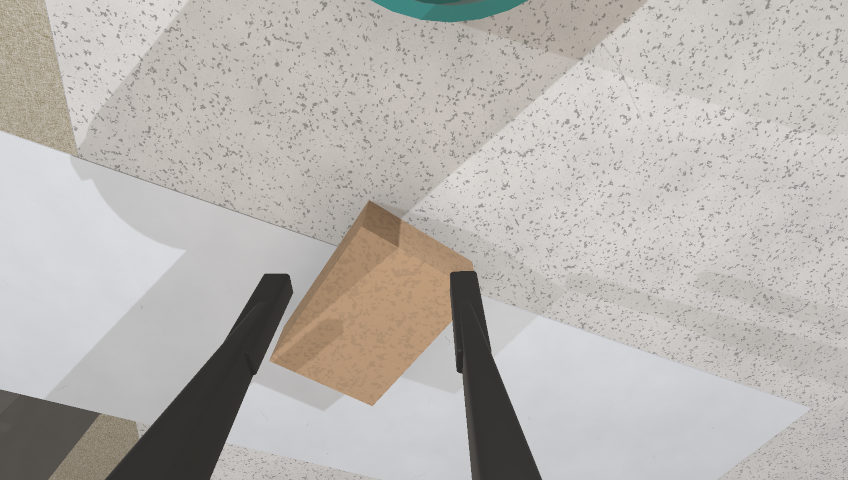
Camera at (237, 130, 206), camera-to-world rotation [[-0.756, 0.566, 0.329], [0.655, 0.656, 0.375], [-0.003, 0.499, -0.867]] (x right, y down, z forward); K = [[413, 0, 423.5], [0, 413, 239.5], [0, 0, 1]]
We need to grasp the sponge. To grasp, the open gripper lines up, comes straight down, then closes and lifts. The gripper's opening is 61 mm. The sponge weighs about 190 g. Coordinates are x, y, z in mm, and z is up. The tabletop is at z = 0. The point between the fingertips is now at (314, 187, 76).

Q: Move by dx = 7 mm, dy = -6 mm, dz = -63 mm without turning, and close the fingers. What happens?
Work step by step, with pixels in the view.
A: Open fingertips: (308, 212) and (425, 210)
Their height above the table: 13 mm
Way in: clear.
The fingers overlap it by 17 mm from their tips.
They meet a corner or a slope.
That's too steep for friction to hold.
Answer: It slips out as the fingers close.

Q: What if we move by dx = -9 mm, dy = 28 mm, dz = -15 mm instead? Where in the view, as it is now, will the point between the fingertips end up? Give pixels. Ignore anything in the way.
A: (434, 290)

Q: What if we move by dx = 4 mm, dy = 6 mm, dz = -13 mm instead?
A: (376, 279)

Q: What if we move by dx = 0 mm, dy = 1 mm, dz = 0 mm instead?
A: (372, 284)
